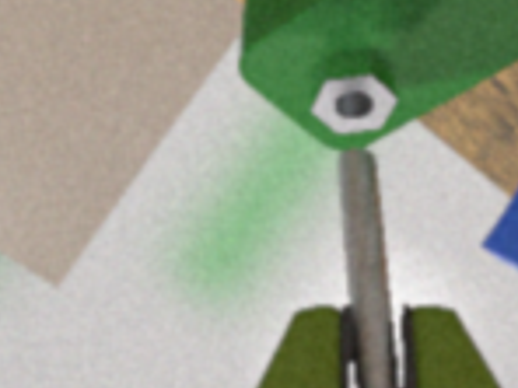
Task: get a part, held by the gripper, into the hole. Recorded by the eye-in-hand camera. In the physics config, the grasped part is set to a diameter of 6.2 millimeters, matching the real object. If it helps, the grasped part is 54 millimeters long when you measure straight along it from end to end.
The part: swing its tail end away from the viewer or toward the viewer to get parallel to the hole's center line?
toward

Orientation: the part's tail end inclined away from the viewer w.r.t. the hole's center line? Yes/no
yes

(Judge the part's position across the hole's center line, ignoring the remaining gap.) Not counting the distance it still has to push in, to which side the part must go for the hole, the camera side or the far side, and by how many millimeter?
To the camera side, 2.5 mm.

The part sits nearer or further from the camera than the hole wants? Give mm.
Further, 2.5 mm.

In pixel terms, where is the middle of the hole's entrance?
(354, 105)

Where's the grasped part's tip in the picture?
(356, 160)

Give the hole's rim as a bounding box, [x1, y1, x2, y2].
[333, 90, 374, 119]

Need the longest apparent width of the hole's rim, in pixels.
41 px

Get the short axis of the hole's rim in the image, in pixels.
29 px

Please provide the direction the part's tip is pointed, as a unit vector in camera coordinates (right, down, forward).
[-0.06, -0.75, 0.66]

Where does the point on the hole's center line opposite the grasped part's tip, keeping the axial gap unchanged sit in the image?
(356, 149)

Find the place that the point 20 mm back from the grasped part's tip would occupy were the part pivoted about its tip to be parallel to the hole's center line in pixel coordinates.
(362, 266)

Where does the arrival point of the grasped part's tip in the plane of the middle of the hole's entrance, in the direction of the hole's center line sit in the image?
(354, 116)
